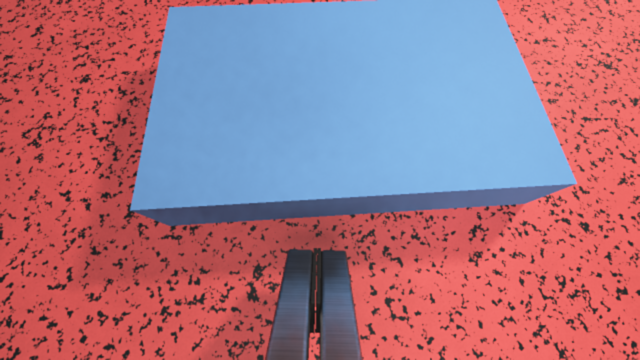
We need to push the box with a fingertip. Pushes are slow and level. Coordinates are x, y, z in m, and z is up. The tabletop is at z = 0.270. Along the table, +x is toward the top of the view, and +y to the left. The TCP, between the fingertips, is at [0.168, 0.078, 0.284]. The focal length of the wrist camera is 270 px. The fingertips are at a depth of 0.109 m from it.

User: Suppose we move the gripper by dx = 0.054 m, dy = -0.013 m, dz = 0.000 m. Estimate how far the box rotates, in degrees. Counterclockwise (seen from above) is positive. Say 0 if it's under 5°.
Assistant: 0

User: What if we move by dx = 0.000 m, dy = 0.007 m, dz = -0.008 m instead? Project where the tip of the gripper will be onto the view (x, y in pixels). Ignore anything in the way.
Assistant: [299, 261]

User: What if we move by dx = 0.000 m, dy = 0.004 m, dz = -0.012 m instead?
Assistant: [306, 262]
